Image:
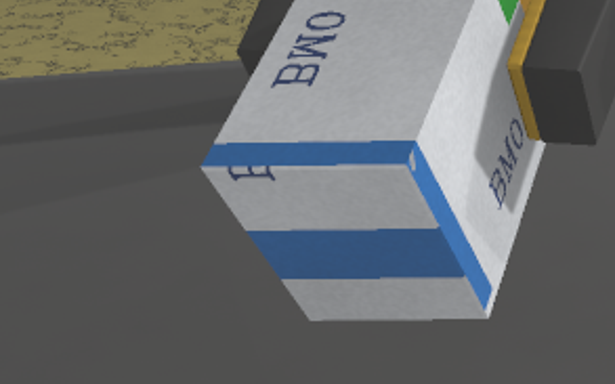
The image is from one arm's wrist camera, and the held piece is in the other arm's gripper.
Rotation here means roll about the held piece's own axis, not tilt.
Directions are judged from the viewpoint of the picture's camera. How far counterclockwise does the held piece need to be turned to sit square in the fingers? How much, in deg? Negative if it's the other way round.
-6
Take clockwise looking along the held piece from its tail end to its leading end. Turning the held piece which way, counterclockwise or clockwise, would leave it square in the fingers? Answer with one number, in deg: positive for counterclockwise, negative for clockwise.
6
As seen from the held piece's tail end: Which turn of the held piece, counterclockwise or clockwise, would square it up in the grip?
Counterclockwise
